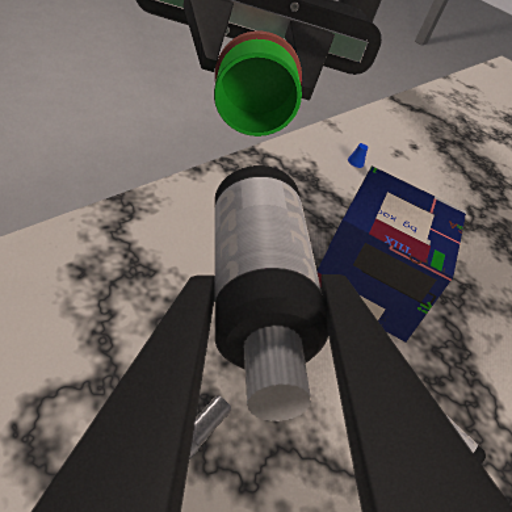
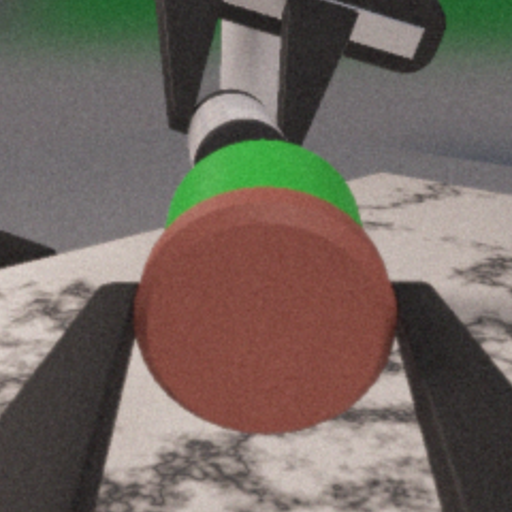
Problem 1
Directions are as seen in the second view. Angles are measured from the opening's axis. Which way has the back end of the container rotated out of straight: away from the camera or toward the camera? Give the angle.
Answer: Away from the camera, 7°
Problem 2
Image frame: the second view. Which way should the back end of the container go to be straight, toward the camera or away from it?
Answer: Toward the camera, by 7°.
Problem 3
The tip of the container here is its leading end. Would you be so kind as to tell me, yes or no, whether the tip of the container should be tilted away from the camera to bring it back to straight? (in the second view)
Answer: Yes
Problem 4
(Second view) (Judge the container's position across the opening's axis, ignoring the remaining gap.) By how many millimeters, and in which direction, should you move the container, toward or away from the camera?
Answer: 10.9 mm toward the camera
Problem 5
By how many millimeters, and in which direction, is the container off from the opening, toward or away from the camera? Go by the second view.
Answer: 10.9 mm away from the camera
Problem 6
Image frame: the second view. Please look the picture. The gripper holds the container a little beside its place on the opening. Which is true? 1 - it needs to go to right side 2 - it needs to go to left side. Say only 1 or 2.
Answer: 1
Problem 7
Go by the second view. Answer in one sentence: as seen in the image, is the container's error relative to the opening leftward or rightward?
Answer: Its error is leftward.
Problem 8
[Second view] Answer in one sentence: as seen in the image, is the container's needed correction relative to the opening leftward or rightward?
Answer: Its needed correction is rightward.
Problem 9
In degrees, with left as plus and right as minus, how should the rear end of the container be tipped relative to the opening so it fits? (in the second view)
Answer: -6°
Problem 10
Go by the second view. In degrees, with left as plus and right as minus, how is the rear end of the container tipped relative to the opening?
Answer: +6°
